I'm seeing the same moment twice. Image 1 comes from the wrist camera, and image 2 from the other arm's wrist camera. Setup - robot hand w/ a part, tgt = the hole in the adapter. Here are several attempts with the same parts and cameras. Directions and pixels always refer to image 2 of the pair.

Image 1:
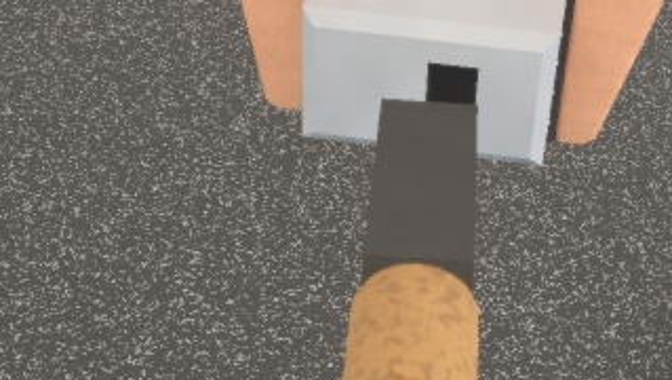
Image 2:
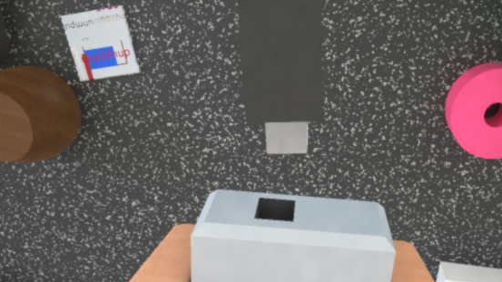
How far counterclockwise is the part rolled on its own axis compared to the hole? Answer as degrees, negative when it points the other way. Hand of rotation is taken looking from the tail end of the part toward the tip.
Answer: 0.0

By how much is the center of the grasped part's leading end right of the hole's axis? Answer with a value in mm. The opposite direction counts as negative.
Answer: 1.3
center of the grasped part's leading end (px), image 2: [288, 145]
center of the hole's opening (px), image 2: [275, 209]
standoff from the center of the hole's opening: 11.2 mm

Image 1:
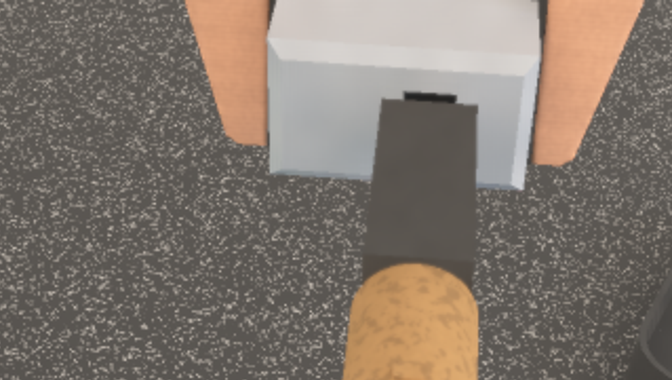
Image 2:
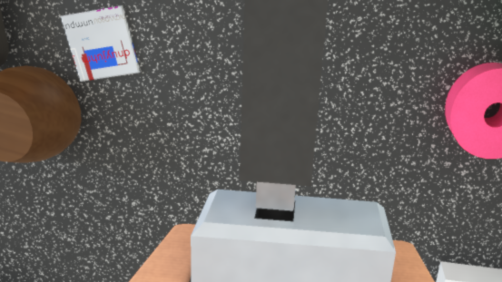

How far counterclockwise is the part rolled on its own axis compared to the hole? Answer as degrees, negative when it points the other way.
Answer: 0.0

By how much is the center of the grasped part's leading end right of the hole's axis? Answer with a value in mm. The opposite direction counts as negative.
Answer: 0.0
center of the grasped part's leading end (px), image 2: [276, 199]
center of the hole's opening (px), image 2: [275, 209]
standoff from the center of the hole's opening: 1.7 mm
